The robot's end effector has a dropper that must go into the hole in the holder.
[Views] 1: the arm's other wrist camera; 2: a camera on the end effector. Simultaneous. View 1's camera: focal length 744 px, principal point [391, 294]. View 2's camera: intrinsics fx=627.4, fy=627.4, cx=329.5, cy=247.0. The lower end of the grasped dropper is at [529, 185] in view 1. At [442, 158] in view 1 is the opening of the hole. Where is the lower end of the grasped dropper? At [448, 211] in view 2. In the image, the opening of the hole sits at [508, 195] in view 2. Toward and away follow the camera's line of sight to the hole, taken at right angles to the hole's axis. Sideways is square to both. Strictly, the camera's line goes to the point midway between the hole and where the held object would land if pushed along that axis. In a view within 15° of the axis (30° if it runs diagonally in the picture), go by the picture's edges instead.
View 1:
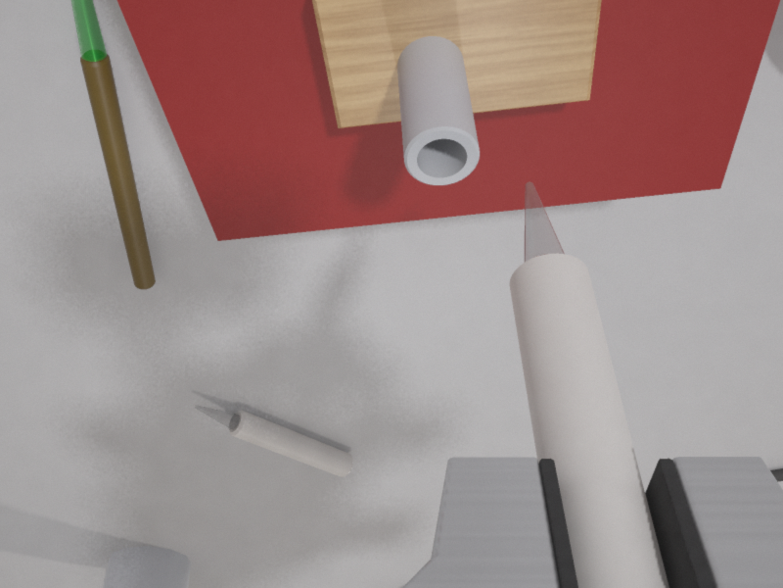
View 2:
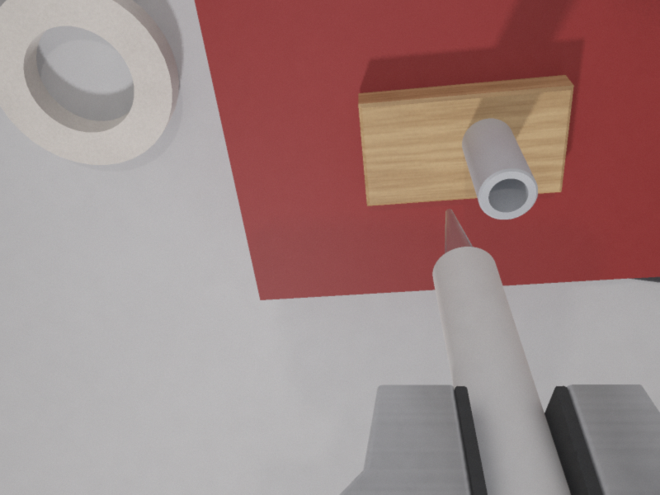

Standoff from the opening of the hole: 6 mm
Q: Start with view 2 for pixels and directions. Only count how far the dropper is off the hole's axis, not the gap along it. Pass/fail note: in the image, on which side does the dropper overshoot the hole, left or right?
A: Left
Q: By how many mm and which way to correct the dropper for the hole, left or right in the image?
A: 11 mm right
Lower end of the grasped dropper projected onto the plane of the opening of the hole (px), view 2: [445, 194]
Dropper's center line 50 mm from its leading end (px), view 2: [508, 446]
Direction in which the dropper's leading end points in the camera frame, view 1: [-0.02, -0.76, 0.65]
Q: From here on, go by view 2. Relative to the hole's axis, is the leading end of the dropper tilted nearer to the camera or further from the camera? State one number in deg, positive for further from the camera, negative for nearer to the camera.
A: -1
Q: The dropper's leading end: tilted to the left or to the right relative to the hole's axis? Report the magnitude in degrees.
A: Left, 1°
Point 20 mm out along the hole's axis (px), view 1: [454, 262]
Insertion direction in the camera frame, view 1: [-0.04, -0.77, 0.64]
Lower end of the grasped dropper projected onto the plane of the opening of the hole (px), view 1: [522, 156]
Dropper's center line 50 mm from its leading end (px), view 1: [601, 533]
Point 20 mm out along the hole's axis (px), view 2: [532, 258]
